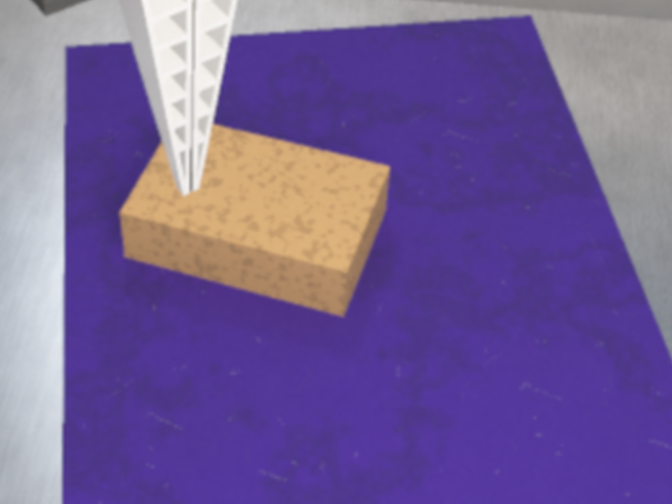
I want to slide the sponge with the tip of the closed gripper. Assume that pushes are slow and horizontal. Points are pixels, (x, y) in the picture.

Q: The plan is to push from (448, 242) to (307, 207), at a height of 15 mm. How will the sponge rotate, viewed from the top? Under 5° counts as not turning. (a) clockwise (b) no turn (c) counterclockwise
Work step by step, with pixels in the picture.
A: In the picture, it goes mostly left.
The center of mass is at (256, 211).
The push's line passes above the center of mass.
Pushing left, above the center of mass, turns it counterclockwise.
Answer: c
